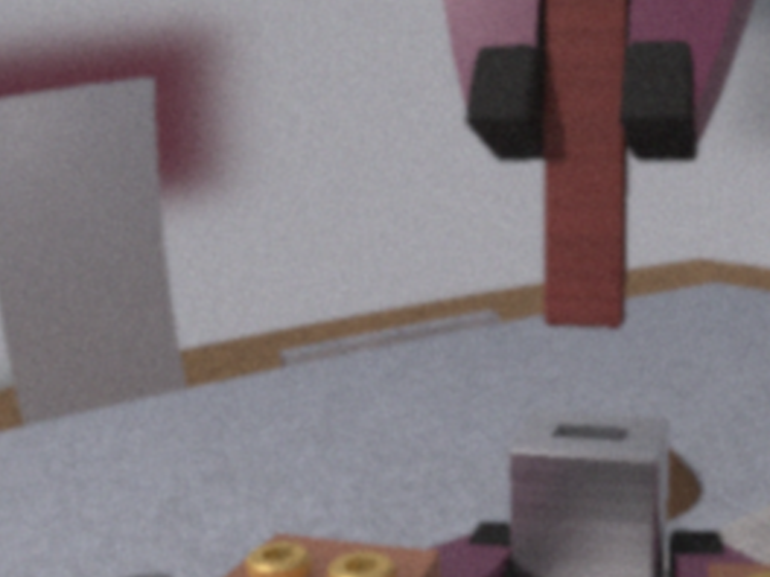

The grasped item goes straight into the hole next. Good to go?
Not yet. Move the grasped item 0.5 mm right and 2.4 mm farther from the camera. Then guide it straight in.
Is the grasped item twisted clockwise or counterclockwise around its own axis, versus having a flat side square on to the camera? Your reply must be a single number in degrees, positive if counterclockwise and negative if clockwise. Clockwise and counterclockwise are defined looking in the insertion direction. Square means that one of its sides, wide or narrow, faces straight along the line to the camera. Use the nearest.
-12
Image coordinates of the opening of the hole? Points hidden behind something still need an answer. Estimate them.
[590, 432]
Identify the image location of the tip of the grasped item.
[585, 323]
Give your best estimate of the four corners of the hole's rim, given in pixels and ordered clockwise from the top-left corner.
[558, 423], [629, 428], [624, 441], [550, 436]
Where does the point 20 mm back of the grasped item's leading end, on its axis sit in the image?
[586, 152]
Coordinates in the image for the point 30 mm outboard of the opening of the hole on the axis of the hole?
[590, 193]
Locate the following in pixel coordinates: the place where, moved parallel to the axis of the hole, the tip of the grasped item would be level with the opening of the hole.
[586, 439]
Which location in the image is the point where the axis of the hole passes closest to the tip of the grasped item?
[590, 319]
